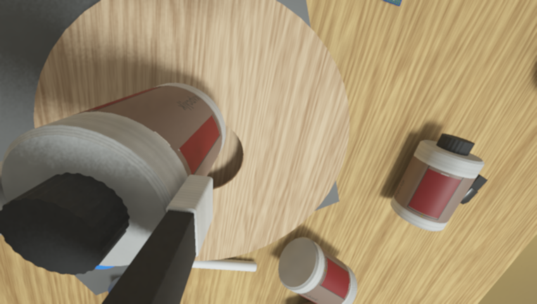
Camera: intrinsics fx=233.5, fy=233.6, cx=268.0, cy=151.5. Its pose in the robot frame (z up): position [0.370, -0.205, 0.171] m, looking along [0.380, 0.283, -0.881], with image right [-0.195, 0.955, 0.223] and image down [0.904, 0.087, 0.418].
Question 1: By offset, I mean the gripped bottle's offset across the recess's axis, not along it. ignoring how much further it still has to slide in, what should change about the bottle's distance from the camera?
make it farther

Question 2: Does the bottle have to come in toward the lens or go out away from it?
out

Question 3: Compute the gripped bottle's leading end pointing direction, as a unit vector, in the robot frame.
[-0.05, 0.27, -0.96]

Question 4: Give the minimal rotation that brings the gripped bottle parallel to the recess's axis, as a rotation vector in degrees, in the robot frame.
[-15, -3, 0]

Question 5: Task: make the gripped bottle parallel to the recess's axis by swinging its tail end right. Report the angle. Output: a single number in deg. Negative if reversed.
+15.3

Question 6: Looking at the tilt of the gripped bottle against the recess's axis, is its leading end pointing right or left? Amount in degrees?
15.3° right

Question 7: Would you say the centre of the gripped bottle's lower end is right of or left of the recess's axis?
Left

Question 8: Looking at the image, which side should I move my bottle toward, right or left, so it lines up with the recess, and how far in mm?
Right, 15.5 mm

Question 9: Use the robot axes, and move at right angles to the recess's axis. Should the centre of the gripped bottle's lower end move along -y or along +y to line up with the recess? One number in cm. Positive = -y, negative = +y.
-1.40

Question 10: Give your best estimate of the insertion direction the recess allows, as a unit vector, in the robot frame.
[0.00, 0.00, -1.00]
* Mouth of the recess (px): (203, 157)
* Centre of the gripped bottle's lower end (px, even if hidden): (183, 127)
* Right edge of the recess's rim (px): (242, 162)
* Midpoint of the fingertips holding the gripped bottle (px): (118, 188)
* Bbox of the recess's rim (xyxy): [160, 118, 243, 190]
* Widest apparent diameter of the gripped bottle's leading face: 85 px
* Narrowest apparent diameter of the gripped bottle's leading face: 71 px
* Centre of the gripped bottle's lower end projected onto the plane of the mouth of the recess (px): (185, 118)
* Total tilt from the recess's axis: 15.7°
